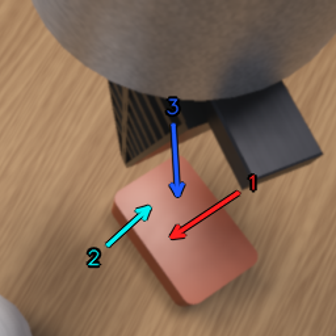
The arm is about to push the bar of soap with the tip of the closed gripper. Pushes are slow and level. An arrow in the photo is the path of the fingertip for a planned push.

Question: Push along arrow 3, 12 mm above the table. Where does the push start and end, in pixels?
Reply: From (173, 124) to (177, 194)

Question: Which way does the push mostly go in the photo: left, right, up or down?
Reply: down

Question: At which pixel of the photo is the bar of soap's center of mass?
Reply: (180, 231)

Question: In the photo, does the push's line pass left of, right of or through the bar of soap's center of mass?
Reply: Through it

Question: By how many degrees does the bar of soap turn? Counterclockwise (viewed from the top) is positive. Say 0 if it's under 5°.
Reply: 0
